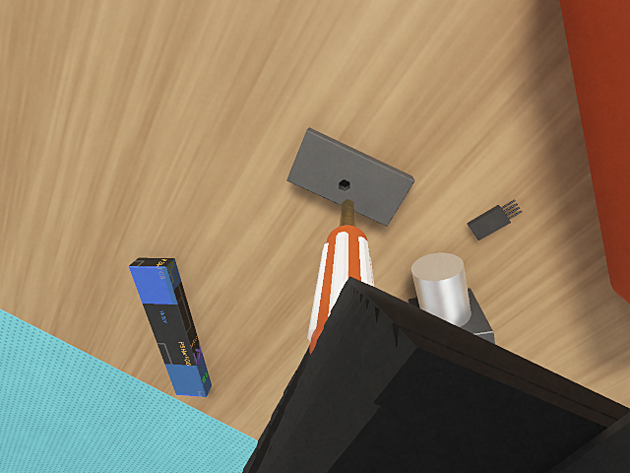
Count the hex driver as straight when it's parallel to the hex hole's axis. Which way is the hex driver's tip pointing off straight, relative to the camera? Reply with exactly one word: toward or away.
away

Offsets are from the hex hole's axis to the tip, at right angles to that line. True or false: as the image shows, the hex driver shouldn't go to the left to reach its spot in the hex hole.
False

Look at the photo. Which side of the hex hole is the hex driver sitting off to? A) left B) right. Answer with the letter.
B

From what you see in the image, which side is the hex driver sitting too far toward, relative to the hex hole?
The right

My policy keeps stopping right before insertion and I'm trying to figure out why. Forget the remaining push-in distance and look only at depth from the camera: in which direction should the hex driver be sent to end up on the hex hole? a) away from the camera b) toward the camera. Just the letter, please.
b

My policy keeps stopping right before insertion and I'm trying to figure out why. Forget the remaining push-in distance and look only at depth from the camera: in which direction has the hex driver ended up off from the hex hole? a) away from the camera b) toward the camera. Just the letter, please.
a
